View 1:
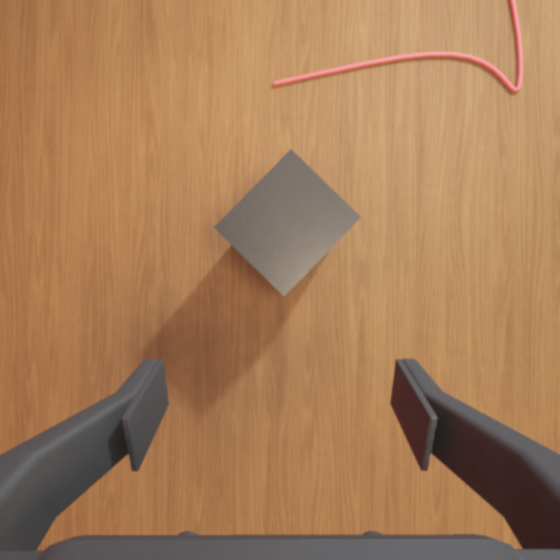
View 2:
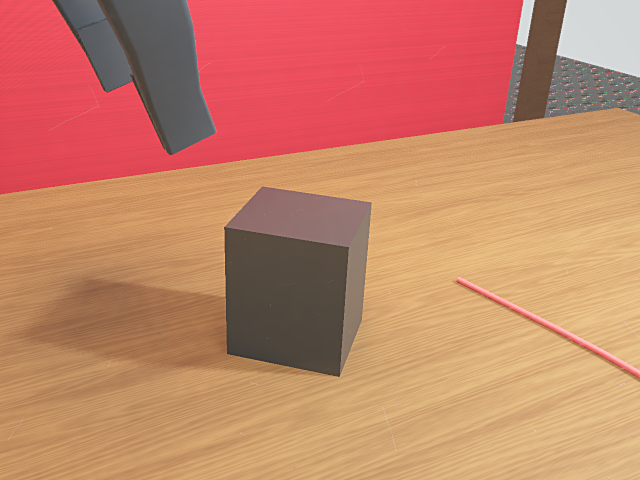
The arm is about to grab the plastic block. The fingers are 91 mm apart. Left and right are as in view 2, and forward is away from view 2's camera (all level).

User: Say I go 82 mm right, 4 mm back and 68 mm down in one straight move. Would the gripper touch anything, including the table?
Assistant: Yes
